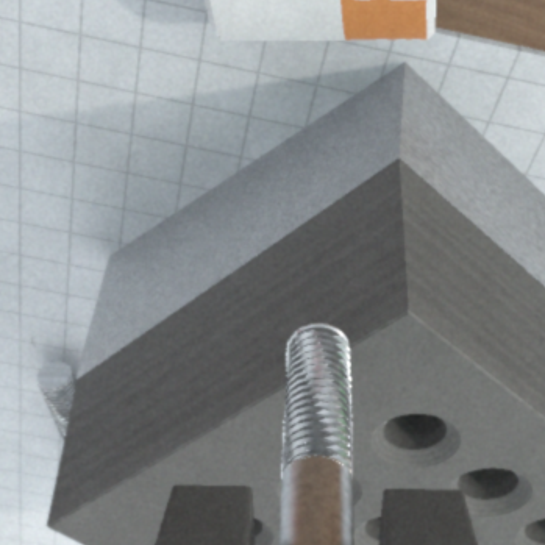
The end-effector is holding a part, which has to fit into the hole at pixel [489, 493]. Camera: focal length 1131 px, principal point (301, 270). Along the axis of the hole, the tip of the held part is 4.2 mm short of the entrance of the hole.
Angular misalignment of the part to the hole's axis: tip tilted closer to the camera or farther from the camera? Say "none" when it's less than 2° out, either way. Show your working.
If it were straight, the part would be seen about 49° from end-on
It's seen about 40° from end-on
Its tail end leans 49 - 40 = 9° closer to the camera, so its tip points farther from the camera
Answer: farther
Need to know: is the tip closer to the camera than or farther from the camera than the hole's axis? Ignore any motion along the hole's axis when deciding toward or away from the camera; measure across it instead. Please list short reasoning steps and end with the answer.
Tip at (318, 346), hole at (489, 493)
Gap along the axis ≈ 4.2 mm
Pushed straight in, it lands at (319, 321)
Its miss has a component of 178.4 px closer to the camera
Scale that way ≈ 4.44 px/mm
Offset = 178.4 / 4.44 = 40.2 mm
Answer: closer
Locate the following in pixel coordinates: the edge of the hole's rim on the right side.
(519, 491)
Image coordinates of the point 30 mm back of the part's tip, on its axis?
(316, 533)
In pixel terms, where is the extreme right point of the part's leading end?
(349, 344)
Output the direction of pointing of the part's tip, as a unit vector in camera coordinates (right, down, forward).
[0.02, -0.59, 0.81]
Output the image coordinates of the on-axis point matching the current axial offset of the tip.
(491, 517)
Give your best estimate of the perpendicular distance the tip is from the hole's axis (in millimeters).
45.7 mm
